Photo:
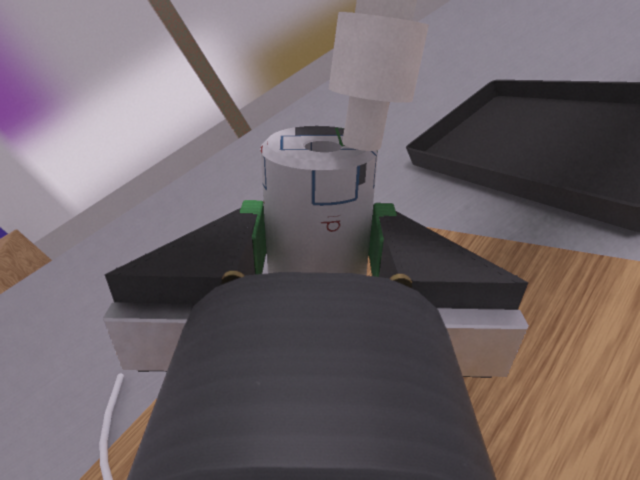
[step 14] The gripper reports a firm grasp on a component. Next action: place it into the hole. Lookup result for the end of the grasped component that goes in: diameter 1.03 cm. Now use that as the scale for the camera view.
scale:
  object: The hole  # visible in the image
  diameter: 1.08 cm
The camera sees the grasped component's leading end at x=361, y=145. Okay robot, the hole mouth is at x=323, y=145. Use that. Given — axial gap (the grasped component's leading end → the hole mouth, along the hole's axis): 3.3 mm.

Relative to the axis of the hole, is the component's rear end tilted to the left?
No
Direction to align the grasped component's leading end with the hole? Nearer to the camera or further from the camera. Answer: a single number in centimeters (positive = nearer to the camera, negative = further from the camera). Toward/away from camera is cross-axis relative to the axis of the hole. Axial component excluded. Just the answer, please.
-0.89
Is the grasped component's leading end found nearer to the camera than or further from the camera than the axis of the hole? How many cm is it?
0.89 cm nearer
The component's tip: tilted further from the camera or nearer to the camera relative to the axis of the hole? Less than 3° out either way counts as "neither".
Nearer
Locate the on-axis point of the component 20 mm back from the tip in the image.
x=375, y=65
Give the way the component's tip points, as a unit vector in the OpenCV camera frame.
[-0.13, 0.89, 0.44]
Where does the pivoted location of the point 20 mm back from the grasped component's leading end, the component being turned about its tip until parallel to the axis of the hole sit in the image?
x=367, y=65
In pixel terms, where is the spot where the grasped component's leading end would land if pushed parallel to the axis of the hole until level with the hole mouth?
x=360, y=157
